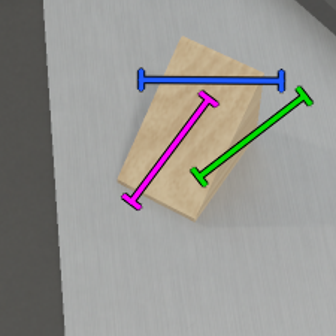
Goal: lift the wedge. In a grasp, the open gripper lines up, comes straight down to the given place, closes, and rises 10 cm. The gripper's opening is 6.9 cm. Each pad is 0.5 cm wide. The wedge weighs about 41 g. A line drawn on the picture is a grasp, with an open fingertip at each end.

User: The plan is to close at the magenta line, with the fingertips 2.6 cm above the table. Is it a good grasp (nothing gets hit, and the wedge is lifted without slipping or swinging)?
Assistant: No.
